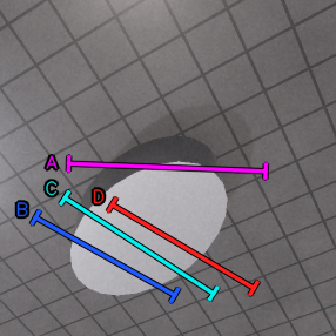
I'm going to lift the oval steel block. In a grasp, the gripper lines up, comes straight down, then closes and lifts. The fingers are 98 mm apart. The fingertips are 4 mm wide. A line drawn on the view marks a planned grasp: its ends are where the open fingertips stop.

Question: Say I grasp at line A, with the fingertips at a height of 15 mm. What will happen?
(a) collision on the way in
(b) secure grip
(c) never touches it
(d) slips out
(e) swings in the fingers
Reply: d
